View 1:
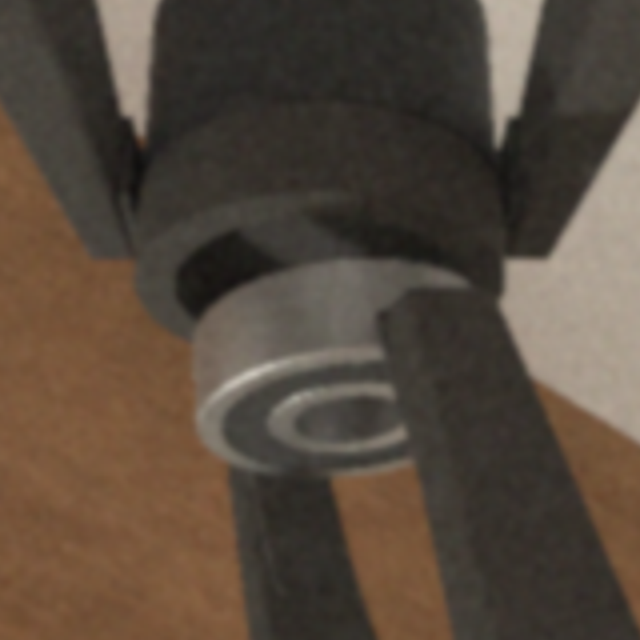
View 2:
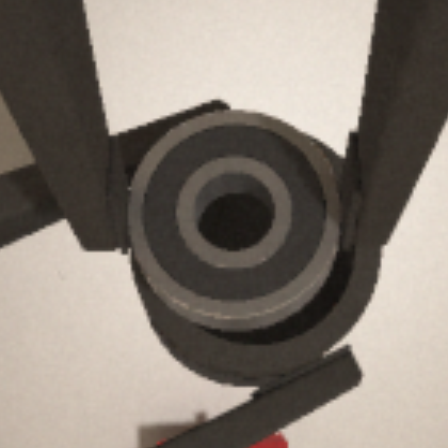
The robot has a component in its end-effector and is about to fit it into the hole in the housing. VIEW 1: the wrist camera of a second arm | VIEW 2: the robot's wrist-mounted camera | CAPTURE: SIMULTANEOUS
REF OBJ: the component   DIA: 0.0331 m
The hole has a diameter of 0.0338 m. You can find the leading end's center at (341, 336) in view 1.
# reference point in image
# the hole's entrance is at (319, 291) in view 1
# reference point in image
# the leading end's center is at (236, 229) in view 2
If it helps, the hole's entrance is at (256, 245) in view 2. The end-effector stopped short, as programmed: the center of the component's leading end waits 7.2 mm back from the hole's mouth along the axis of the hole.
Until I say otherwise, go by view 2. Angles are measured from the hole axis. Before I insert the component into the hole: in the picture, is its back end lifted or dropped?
Lifted
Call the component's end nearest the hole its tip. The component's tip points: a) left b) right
b
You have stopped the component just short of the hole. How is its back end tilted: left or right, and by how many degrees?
Left, 4°
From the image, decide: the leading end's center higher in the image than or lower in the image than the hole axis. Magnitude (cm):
higher, 0.1 cm
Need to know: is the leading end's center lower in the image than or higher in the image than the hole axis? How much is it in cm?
higher, 0.1 cm
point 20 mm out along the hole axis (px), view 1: (319, 453)
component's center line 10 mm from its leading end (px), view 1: (351, 418)
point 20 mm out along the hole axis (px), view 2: (262, 218)
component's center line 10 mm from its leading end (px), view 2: (234, 211)
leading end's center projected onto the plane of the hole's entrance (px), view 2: (235, 239)
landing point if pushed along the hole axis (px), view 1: (341, 280)
